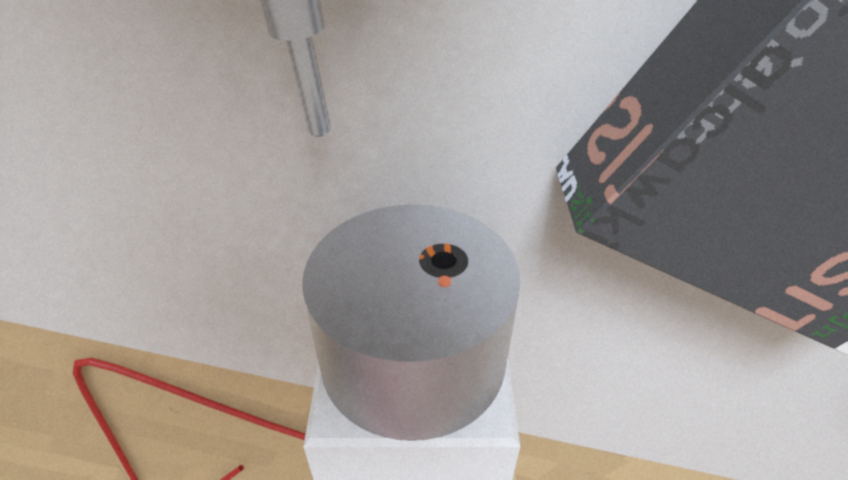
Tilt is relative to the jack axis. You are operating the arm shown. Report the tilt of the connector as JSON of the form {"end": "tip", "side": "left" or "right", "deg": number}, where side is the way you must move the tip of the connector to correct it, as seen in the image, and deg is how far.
{"end": "tip", "side": "left", "deg": 4}

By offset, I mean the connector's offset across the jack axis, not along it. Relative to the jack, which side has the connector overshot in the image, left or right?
Left

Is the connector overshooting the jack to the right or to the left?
left

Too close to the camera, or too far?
Too far.

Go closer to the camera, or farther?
Closer.

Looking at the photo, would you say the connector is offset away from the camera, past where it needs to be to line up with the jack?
Yes
